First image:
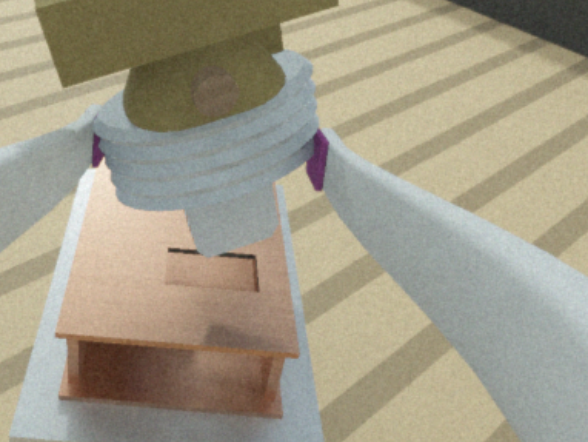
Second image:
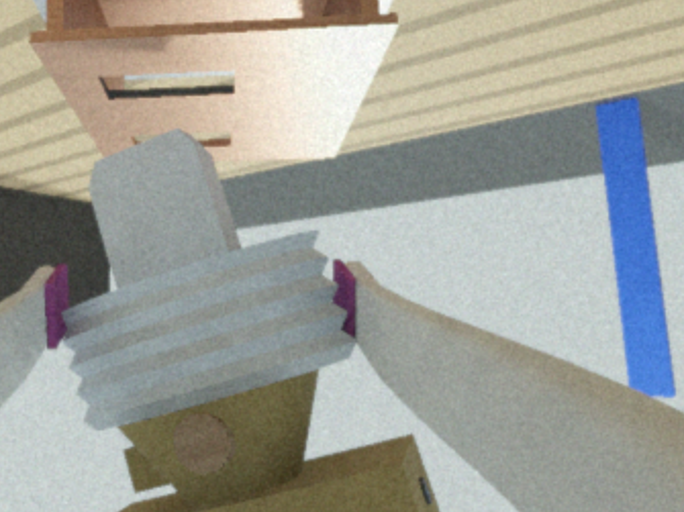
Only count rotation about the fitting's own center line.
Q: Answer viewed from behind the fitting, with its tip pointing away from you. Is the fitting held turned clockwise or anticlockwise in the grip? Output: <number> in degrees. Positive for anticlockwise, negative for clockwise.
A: 18

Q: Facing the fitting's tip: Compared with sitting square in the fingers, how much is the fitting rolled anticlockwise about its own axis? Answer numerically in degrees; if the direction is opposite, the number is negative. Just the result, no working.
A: -18

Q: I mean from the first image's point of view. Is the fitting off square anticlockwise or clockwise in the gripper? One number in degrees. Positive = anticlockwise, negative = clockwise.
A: 18
